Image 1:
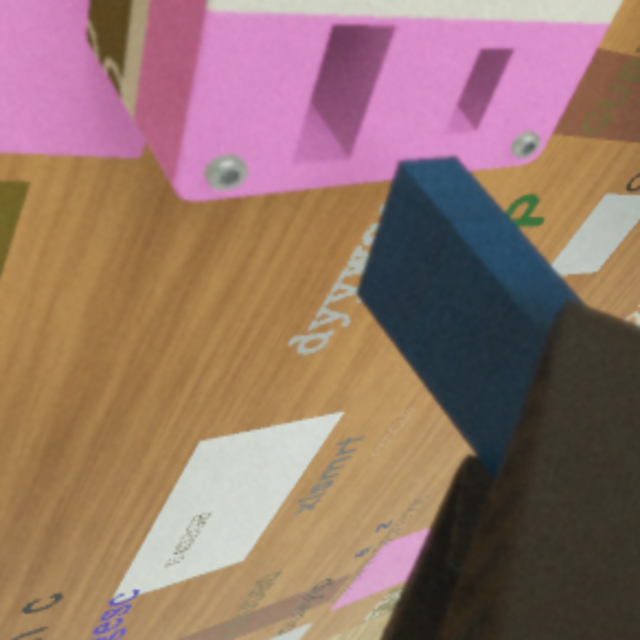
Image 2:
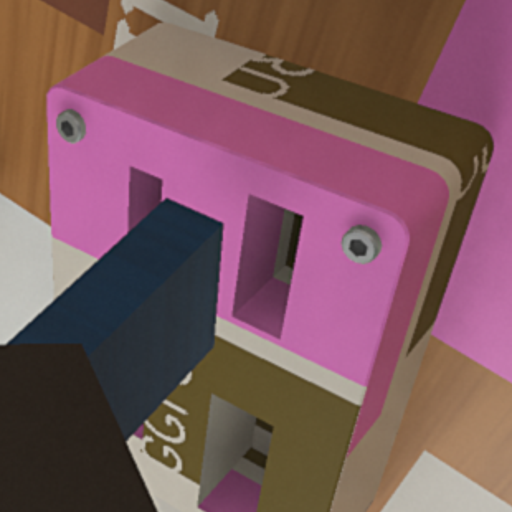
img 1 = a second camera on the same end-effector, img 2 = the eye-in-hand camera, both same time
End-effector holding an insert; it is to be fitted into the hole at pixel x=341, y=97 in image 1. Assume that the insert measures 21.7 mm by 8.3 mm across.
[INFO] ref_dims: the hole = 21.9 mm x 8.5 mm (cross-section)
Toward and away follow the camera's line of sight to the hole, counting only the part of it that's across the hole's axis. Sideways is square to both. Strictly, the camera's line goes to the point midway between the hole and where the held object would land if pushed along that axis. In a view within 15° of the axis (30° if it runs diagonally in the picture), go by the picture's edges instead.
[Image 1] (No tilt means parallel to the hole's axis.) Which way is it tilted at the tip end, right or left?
left

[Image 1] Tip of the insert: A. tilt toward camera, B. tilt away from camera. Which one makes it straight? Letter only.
A

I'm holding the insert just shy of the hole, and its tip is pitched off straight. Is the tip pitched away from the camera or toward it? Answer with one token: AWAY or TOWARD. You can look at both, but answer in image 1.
AWAY

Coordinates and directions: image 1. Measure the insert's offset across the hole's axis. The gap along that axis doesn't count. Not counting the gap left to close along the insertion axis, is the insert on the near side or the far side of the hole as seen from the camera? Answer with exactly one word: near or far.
far
